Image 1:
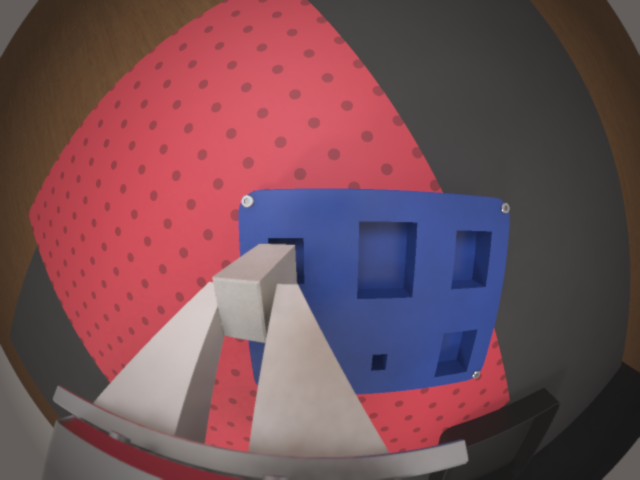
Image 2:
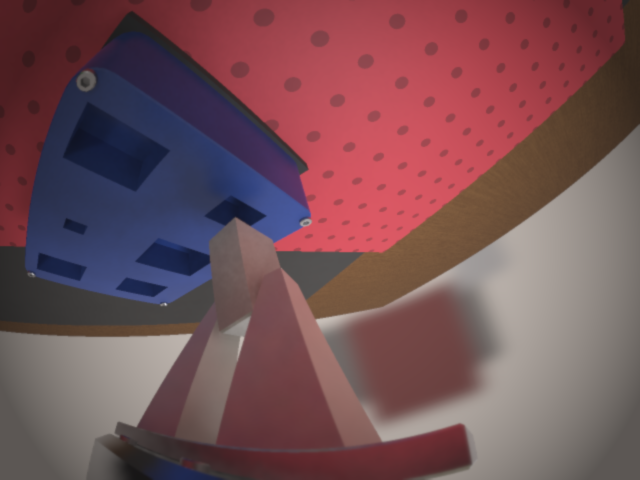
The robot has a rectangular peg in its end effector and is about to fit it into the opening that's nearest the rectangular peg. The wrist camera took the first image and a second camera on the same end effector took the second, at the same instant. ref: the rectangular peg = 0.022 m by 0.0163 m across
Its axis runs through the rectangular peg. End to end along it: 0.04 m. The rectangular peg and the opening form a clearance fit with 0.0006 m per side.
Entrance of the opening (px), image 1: (286, 261)
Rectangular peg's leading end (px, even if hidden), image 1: (278, 267)
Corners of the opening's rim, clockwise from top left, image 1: (268, 238), (303, 238), (304, 284), (270, 283)
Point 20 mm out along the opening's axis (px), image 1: (279, 271)
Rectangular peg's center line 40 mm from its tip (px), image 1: (238, 312)
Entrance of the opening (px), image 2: (236, 215)
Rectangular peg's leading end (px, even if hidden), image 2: (241, 239)
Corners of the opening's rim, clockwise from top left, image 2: (203, 216), (230, 195), (267, 215), (240, 232)
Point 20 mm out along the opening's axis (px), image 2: (240, 255)
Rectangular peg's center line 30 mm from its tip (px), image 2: (254, 302)
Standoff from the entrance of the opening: 13 mm
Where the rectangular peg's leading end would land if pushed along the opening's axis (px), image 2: (238, 214)
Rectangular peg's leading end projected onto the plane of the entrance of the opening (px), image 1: (283, 261)
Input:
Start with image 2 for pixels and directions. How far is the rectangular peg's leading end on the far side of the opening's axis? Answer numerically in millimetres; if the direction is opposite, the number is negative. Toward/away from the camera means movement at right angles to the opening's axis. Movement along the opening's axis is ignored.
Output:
-1
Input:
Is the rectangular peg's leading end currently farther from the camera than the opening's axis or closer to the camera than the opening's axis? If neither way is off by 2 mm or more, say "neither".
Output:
neither
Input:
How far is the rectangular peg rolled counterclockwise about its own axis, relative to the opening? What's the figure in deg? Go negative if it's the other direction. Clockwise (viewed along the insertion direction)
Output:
0
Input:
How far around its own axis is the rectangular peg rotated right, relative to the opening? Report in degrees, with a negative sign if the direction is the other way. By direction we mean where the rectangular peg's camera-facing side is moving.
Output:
0
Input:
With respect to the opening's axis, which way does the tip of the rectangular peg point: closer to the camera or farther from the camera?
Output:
Farther
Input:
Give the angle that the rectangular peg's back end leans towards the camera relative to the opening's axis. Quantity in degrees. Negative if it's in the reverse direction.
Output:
11
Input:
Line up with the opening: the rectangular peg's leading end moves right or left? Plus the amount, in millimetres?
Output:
Left, 1 mm
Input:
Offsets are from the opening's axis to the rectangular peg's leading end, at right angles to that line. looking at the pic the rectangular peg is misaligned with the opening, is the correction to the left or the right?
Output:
to the left
